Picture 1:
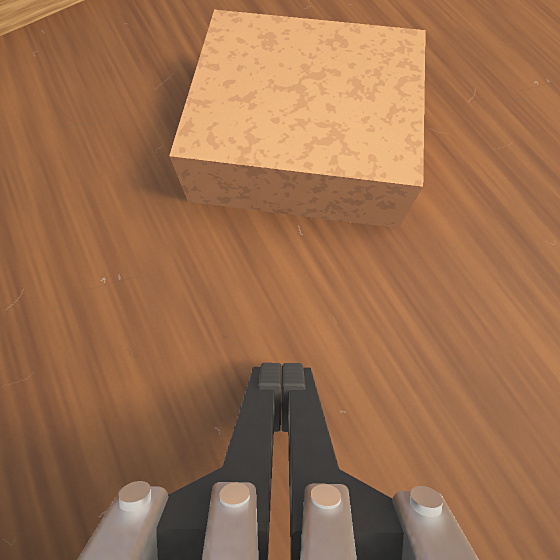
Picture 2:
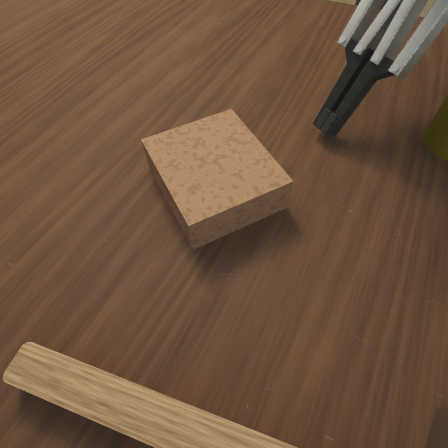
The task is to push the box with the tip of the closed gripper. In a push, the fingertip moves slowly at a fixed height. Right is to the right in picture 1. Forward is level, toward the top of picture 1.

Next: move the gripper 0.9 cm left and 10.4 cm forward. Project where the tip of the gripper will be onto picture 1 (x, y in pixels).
[259, 112]

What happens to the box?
It slides, and turns clockwise by about 25° (seen from above).
